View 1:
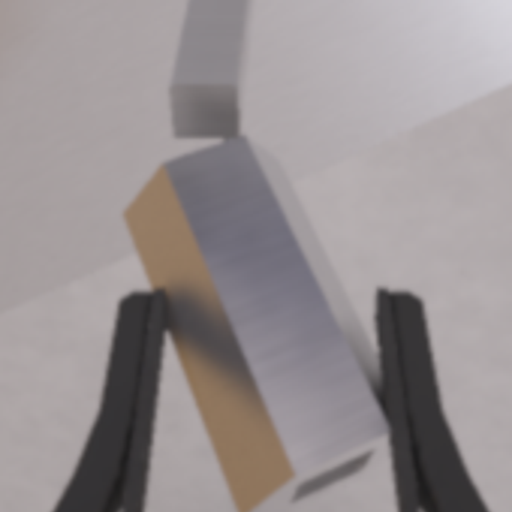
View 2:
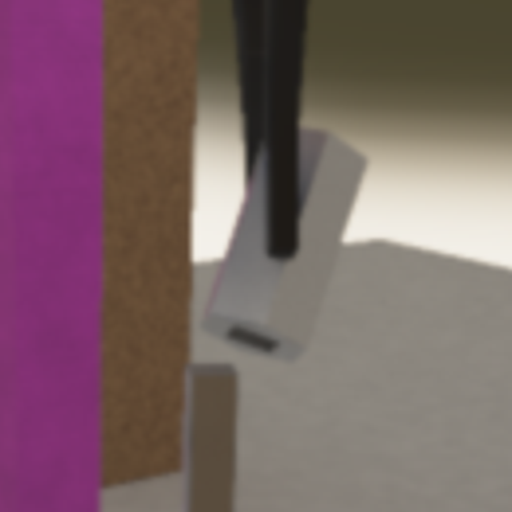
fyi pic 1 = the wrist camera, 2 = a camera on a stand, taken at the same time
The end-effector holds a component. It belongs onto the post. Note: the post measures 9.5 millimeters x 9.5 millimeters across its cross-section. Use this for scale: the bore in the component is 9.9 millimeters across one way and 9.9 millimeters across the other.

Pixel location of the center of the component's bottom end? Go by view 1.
(201,184)

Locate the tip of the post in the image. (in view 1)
(204,112)

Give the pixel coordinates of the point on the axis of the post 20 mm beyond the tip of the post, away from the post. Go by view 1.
(189,212)

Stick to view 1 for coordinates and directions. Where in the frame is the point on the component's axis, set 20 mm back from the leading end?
(259,313)

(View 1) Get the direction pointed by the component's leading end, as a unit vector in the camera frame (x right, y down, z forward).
[-0.41, -0.74, 0.53]

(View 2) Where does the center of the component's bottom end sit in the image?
(252,339)

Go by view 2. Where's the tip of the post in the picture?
(211,369)

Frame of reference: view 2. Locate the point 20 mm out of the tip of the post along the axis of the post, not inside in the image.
(214,268)

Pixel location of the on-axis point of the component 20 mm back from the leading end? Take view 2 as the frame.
(283,246)

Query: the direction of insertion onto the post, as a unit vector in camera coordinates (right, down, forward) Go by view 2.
[-0.03, 0.94, 0.34]

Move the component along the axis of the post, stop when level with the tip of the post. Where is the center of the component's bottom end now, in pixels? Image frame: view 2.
(251,369)

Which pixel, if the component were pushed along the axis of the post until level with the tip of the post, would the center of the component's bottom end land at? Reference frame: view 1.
(205,155)

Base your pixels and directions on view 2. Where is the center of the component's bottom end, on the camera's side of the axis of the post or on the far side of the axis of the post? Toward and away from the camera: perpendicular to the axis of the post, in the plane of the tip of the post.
Far side

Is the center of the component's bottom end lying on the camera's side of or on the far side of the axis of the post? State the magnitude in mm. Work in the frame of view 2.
0.9 mm to the far side

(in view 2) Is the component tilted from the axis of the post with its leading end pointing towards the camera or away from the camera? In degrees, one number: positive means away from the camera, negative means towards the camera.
-30.0

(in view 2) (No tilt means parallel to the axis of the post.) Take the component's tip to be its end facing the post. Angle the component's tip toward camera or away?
away

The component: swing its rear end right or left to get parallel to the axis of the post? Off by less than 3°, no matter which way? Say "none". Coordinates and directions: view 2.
Left

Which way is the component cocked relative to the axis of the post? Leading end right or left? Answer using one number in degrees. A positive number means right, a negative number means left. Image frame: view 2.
-16.1

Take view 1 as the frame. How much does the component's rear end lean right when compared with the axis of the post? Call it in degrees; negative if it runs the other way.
29.1

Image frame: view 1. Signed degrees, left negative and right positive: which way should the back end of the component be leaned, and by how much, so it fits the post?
-29.1°
